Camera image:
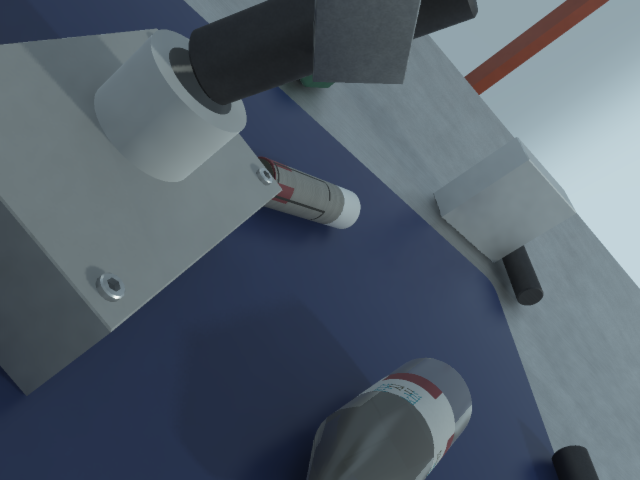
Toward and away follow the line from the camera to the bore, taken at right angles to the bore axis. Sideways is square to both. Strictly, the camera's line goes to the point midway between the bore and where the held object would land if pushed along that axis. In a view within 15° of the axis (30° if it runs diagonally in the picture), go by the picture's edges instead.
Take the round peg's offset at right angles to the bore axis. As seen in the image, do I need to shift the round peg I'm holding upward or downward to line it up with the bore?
downward
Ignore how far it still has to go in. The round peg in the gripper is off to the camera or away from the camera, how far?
Away from the camera, 1.0 mm.
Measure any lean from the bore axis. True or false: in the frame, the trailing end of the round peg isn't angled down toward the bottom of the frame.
False
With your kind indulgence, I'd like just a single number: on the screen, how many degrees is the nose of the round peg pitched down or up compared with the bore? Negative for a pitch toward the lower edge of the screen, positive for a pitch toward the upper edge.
+19°
